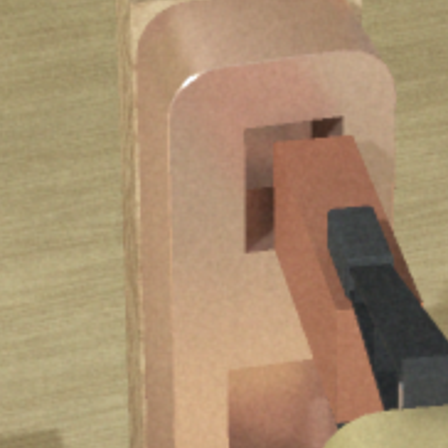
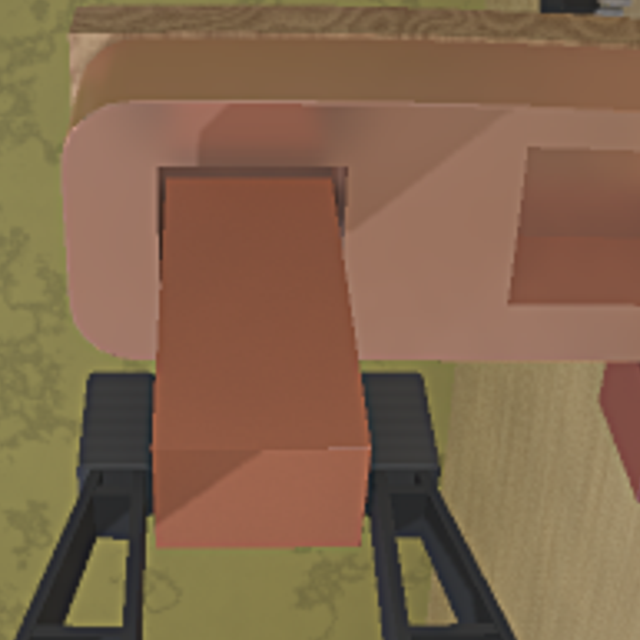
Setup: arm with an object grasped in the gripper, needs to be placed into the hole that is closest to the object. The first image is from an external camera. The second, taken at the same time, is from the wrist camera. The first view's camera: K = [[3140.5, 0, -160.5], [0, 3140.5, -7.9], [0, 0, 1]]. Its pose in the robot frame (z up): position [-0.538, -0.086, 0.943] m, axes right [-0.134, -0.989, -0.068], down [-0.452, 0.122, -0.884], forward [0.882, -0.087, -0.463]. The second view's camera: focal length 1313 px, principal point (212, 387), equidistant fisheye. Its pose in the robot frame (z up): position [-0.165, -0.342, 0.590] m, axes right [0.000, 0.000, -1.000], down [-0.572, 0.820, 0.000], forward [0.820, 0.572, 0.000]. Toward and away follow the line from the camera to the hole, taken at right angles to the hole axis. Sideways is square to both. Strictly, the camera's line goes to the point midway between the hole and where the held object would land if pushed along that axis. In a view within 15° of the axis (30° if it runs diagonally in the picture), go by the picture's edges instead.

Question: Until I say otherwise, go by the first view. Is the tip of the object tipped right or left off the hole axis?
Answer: right

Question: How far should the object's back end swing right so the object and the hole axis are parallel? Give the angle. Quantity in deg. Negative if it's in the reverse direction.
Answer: +4

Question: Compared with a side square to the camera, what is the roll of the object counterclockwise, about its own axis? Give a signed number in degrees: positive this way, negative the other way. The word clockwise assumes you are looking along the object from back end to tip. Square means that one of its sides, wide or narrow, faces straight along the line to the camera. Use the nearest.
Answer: -18

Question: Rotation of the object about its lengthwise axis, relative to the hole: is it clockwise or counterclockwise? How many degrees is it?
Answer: 0°

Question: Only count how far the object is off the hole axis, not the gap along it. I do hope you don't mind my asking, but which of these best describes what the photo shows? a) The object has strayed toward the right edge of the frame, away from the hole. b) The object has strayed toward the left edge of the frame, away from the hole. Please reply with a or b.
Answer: a
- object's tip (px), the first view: (312, 191)
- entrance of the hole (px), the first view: (294, 185)
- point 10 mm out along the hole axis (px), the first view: (306, 208)
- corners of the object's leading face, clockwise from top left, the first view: (273, 142), (352, 134), (351, 240), (274, 247)
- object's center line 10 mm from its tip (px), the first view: (322, 215)
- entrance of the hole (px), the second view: (251, 225)
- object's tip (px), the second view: (248, 222)
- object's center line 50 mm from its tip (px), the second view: (256, 418)
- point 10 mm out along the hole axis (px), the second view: (253, 254)
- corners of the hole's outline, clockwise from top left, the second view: (156, 166), (347, 167), (341, 281), (159, 281)
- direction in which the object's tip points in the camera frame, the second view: [0.00, -0.63, 0.78]
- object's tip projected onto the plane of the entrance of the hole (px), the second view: (247, 209)
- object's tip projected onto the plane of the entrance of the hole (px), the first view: (307, 180)

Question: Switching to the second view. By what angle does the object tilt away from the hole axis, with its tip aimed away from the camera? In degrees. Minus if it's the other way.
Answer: -4

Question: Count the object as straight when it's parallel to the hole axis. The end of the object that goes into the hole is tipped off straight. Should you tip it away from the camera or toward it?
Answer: away

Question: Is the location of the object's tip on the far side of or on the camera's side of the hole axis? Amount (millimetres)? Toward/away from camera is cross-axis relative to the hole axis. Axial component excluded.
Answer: camera's side, 3.0 mm
